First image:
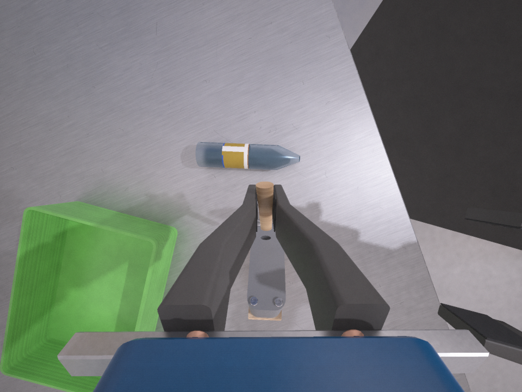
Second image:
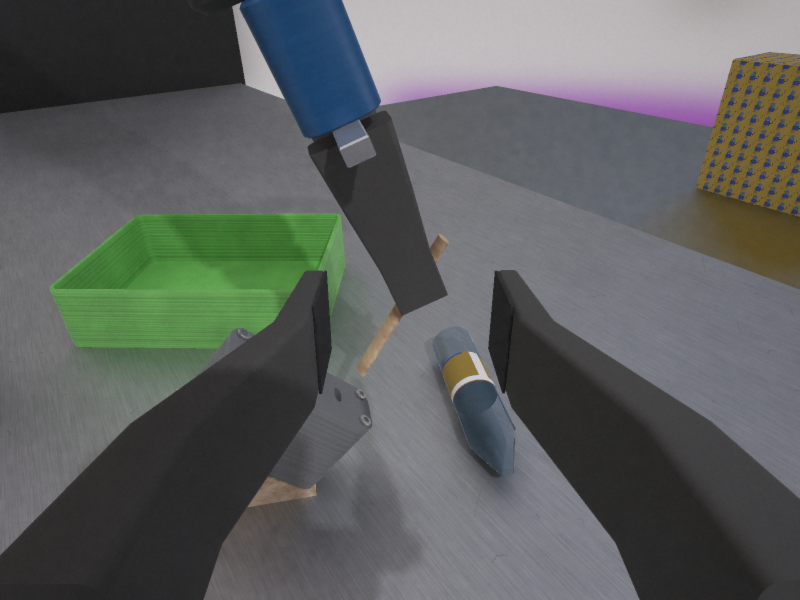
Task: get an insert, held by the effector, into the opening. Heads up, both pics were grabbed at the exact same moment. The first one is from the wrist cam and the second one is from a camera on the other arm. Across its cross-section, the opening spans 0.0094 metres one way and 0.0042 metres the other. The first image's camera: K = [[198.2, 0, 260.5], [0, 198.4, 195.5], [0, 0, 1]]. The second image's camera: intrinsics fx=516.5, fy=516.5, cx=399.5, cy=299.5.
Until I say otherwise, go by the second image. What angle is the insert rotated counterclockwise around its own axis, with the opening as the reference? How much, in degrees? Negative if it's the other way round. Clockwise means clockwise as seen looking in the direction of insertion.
3

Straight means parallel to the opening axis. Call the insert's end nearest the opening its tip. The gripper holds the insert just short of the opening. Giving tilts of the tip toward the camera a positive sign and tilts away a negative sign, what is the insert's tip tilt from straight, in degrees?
-4°

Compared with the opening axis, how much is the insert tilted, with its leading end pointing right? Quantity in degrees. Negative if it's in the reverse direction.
10

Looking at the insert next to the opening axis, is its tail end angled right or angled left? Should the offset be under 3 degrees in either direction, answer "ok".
Left
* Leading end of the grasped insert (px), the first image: (266, 228)
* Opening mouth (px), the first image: (265, 237)
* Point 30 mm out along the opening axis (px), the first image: (266, 220)
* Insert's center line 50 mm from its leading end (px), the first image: (265, 203)
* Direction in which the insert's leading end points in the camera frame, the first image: [0.04, 0.45, 0.89]
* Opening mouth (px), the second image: (338, 394)
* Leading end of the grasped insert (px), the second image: (361, 370)
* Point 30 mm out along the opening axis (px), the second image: (378, 351)
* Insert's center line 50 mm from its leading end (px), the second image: (416, 282)
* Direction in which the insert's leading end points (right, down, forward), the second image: [-0.50, 0.80, 0.35]
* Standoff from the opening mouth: 1.75 cm
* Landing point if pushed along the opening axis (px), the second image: (338, 394)
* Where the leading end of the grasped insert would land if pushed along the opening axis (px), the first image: (265, 237)
